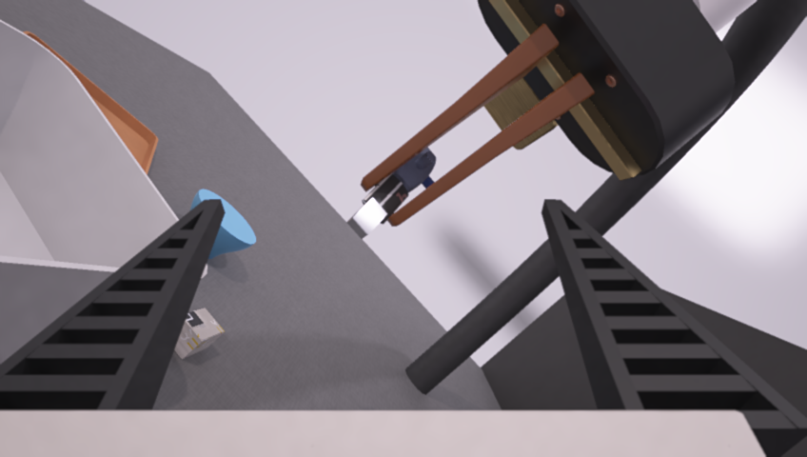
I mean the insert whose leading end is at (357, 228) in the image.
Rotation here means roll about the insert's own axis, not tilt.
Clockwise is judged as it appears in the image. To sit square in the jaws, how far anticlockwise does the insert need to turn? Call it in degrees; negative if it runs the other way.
2
